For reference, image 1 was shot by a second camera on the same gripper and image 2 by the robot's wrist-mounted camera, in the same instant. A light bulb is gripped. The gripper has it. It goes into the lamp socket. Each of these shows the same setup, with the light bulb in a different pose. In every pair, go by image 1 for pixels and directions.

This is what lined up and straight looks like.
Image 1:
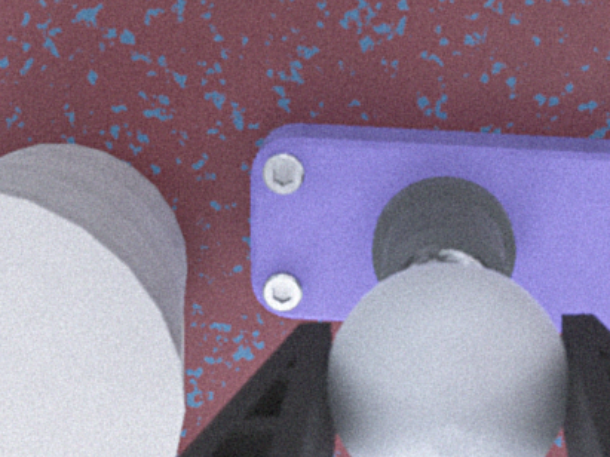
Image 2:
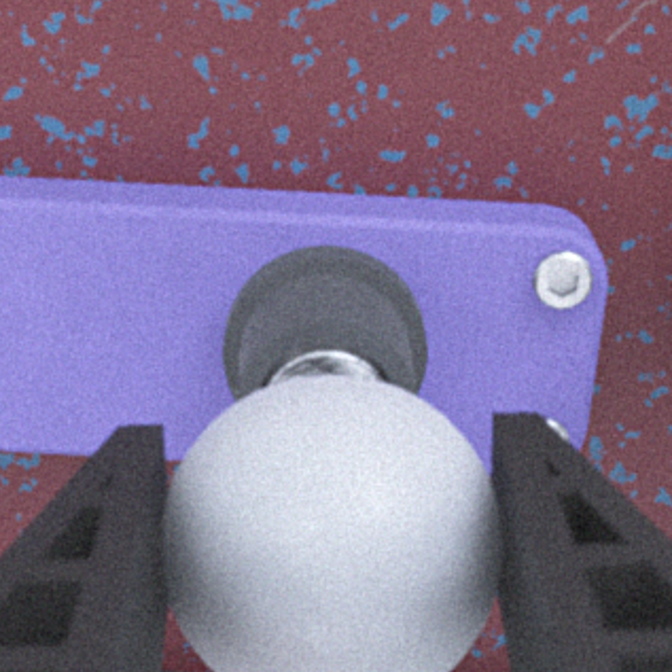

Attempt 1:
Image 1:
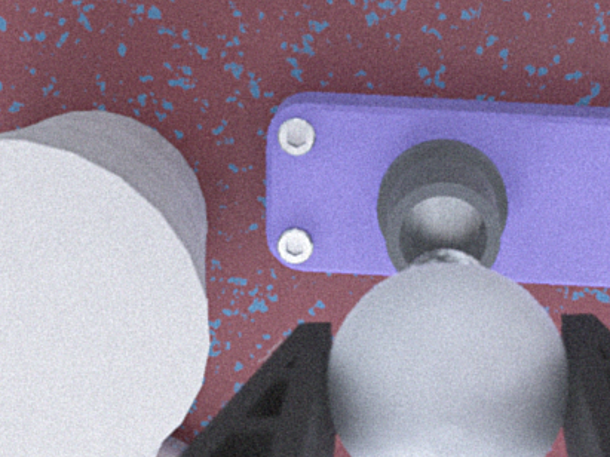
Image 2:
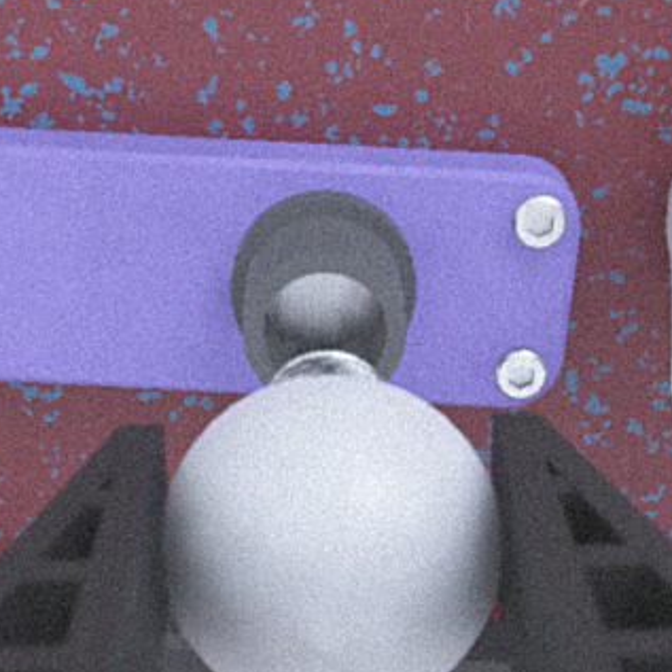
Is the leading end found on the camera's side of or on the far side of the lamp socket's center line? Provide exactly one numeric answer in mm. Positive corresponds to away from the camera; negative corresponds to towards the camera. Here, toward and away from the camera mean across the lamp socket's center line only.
0.0
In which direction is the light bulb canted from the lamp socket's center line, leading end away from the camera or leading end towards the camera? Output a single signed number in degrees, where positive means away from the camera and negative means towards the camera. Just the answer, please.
0
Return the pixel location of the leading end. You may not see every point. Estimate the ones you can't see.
(444,290)

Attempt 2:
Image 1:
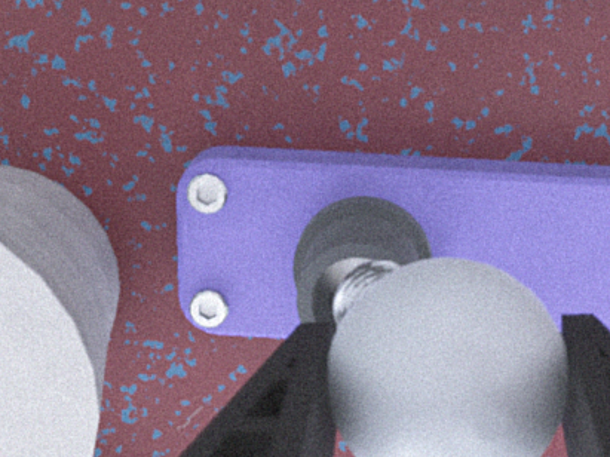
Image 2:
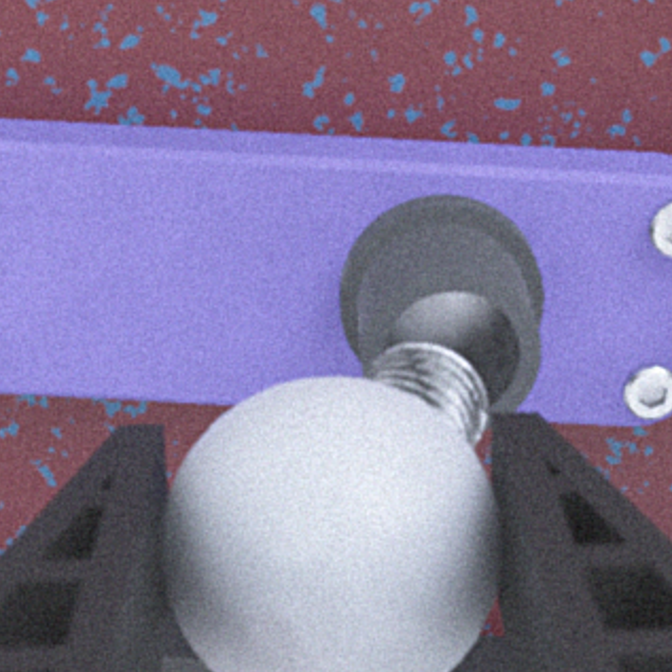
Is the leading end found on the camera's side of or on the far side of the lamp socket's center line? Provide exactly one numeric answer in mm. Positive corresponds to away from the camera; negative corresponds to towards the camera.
-2.7
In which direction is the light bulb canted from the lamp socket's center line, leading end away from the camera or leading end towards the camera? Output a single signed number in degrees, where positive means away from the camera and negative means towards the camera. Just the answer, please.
4
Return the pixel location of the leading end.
(375,302)

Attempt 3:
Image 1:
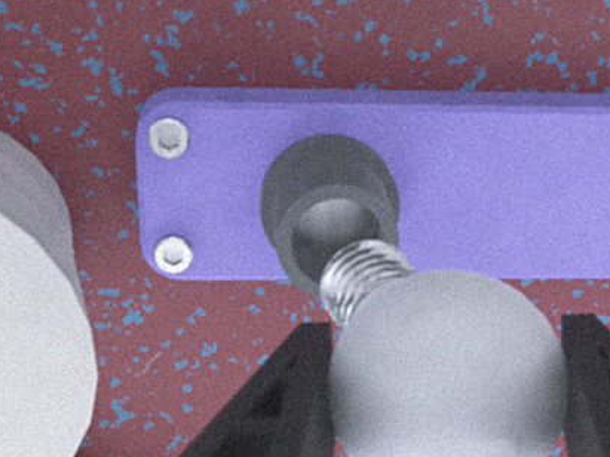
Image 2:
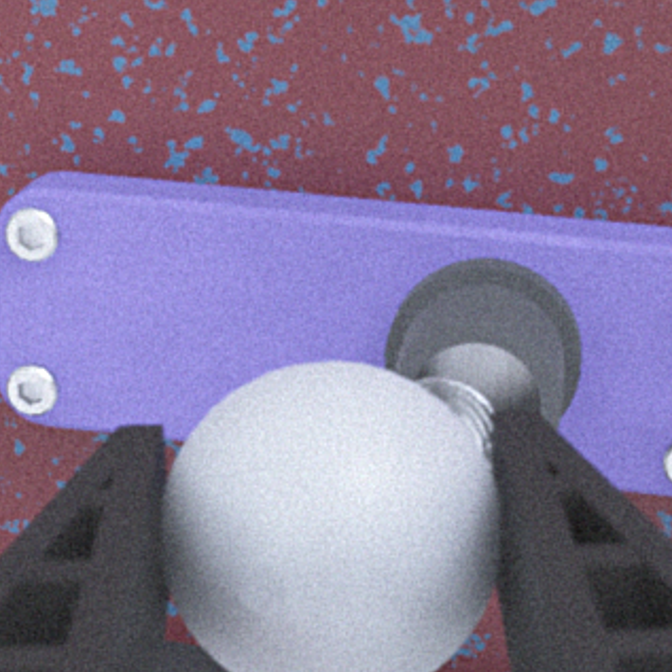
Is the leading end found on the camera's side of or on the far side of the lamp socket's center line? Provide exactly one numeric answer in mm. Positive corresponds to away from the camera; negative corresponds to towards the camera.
1.3
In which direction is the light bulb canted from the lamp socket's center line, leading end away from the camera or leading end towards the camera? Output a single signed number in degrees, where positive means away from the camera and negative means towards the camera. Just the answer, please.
-7
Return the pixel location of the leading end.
(362,279)

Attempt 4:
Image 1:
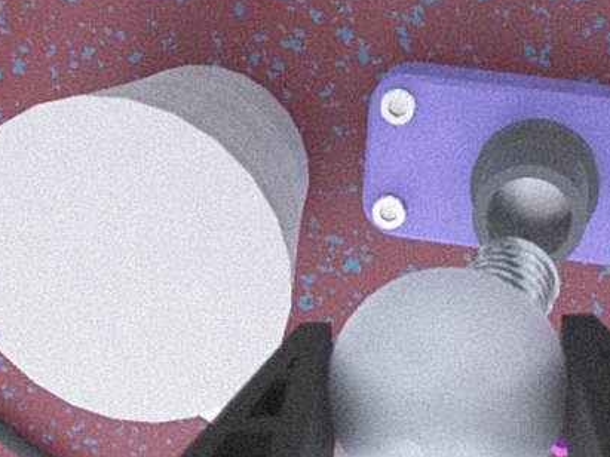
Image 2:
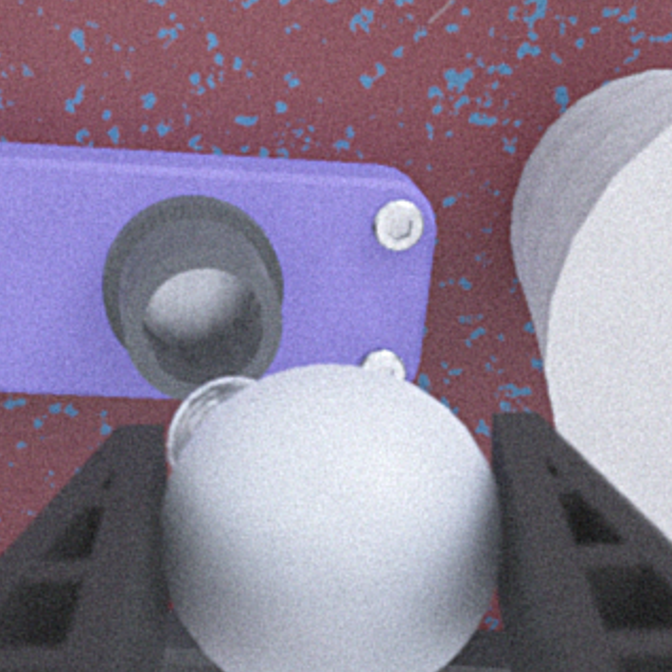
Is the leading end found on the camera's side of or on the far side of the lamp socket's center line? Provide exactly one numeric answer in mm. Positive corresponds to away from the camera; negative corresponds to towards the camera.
-2.6
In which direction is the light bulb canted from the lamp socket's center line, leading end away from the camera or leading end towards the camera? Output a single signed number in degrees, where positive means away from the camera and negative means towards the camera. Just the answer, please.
-5
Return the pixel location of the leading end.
(515,277)
